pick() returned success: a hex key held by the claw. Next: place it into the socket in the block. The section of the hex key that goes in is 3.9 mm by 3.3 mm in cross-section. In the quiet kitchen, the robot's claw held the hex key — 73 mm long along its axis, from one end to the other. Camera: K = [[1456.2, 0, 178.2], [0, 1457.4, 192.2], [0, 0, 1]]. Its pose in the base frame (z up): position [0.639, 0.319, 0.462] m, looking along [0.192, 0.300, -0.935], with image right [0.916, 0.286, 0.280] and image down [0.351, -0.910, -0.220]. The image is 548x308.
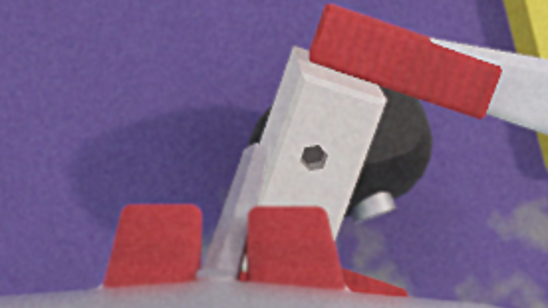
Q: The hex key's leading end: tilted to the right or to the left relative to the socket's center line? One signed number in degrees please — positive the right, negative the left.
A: 4
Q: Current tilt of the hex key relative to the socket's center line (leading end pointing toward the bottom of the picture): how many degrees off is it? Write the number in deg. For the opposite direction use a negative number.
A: 3
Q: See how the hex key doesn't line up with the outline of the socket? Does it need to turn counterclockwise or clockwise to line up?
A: clockwise
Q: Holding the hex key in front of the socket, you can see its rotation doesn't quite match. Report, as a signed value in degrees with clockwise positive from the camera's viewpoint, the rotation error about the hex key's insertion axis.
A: -18 degrees
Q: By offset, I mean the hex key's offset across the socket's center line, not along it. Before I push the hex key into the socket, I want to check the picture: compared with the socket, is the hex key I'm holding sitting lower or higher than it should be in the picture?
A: higher
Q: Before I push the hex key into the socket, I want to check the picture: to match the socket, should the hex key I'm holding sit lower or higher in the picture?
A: lower
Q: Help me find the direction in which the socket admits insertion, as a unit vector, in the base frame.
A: [0.12, 0.53, -0.84]
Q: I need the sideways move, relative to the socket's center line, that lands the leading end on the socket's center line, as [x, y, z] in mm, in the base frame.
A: [9.1, 0.1, 1.4]
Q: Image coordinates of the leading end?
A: [256, 156]
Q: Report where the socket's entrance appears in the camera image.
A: [314, 158]
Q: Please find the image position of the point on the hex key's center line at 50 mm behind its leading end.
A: [231, 240]
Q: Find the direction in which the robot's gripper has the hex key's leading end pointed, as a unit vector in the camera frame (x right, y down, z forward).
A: [0.10, -0.20, 0.97]
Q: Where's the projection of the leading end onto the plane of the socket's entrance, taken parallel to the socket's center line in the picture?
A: [254, 138]
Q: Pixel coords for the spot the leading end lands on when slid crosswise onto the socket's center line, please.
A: [318, 176]
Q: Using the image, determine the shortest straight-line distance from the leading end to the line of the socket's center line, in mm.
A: 9.2 mm
